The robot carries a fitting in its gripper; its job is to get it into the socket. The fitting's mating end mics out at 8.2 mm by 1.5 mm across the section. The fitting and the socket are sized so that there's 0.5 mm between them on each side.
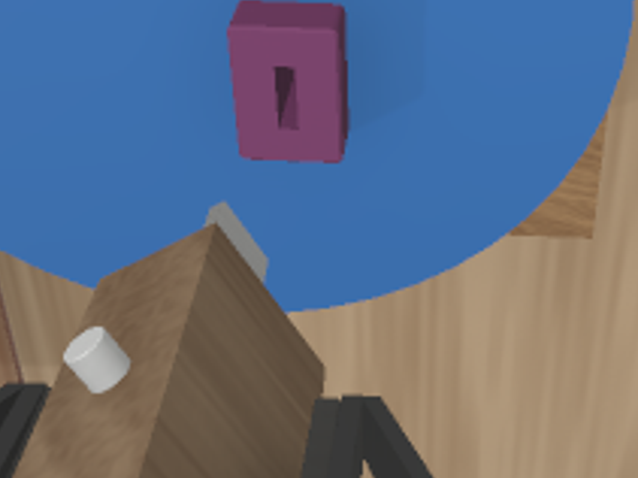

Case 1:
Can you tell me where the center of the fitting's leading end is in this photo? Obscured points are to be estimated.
(240, 233)
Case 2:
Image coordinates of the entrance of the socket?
(286, 98)
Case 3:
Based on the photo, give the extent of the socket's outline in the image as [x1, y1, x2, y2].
[274, 66, 298, 129]
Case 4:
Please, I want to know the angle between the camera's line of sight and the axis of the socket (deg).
37
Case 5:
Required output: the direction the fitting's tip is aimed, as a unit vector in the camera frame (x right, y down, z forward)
[-0.05, -0.41, 0.91]
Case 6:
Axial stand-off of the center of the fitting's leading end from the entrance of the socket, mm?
25.7 mm
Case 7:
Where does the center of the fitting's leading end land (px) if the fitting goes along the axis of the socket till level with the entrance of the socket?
(283, 88)
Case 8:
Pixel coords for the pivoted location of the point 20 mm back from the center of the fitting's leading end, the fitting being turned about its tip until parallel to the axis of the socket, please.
(192, 392)
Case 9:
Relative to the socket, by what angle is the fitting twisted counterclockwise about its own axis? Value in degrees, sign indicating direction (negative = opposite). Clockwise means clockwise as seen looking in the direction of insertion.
+30
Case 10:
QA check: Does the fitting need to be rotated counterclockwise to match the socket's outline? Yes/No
No
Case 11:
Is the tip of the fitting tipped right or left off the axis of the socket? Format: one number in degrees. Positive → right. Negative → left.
-1
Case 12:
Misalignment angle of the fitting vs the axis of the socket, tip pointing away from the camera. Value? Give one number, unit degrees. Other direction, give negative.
+9
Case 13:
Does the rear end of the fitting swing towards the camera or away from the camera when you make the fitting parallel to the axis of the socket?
away
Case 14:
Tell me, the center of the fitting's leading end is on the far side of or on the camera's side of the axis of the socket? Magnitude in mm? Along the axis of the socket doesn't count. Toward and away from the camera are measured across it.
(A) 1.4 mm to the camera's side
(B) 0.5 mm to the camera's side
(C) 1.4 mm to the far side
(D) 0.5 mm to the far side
A
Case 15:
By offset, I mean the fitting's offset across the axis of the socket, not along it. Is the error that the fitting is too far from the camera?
No
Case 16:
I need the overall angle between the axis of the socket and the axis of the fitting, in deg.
9
